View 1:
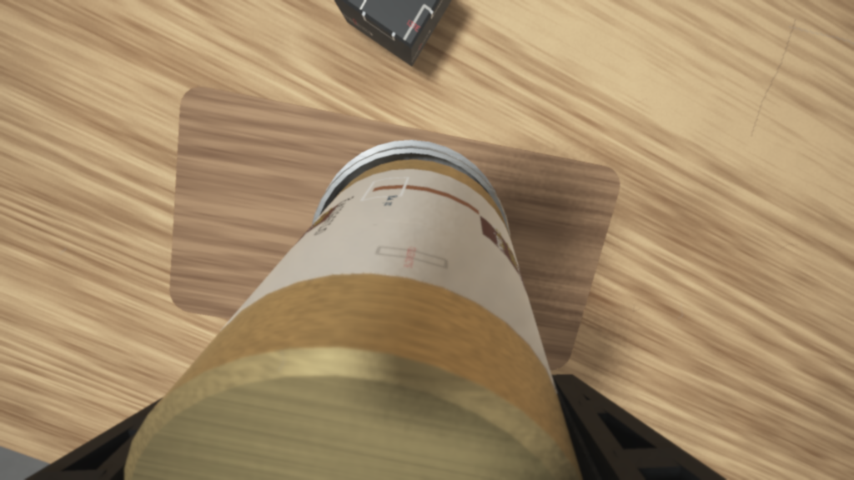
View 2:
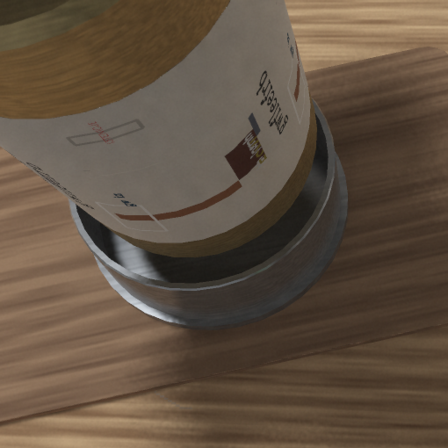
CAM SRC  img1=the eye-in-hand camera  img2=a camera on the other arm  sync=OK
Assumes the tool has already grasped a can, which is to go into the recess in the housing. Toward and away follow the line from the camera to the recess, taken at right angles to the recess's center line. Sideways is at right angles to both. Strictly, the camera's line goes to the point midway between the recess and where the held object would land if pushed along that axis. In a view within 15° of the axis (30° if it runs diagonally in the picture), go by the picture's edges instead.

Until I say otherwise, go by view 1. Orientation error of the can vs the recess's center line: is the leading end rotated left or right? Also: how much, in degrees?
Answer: Right, 5°
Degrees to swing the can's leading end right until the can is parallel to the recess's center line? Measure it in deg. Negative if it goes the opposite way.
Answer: -5
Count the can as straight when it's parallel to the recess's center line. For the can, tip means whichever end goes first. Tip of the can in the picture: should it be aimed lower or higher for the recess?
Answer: lower
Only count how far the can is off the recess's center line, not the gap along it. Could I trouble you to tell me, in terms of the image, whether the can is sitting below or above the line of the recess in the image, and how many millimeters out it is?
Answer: Above, 2 mm
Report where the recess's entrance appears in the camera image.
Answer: [410, 250]
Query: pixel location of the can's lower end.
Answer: [415, 249]
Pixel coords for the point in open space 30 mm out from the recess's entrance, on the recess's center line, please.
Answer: [409, 277]
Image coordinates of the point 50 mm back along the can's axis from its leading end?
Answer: [396, 337]
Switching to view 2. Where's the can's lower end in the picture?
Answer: [196, 141]
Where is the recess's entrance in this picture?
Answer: [199, 165]
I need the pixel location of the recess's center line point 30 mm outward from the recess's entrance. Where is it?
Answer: [167, 92]
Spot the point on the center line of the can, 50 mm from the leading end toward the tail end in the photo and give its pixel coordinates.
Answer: [122, 32]
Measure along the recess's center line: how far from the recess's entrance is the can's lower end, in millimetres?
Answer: 7 mm
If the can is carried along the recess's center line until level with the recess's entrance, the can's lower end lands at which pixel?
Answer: [203, 157]
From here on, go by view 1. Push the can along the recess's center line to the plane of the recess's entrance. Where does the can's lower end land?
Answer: [415, 244]
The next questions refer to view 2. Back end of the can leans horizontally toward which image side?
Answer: Left
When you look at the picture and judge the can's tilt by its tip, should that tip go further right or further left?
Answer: The tip should go further left.
